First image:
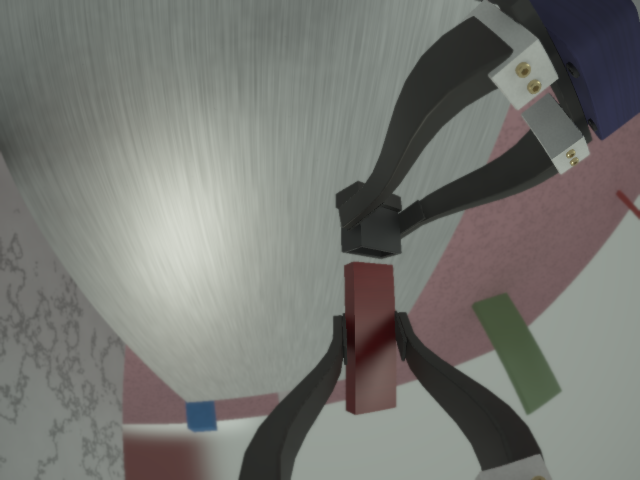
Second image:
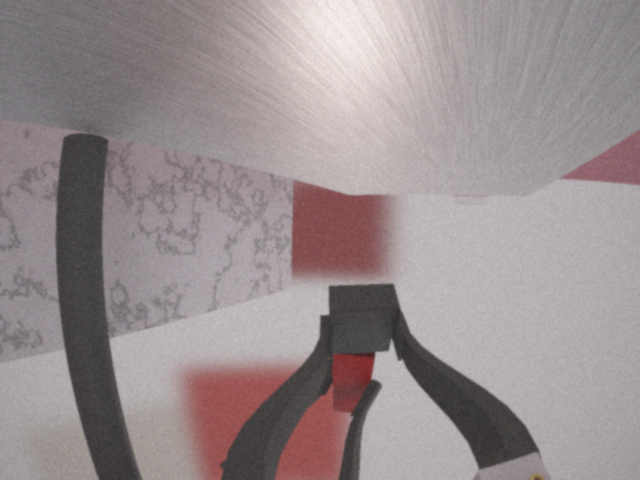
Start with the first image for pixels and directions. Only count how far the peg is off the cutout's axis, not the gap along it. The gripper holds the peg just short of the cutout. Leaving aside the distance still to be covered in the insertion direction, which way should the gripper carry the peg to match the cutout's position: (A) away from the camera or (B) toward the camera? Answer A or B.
A

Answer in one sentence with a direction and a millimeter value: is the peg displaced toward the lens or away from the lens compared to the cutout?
It is displaced 1.3 mm toward the lens.

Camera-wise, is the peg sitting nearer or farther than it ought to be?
nearer

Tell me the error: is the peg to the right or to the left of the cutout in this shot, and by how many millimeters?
To the left, 1.9 millimeters
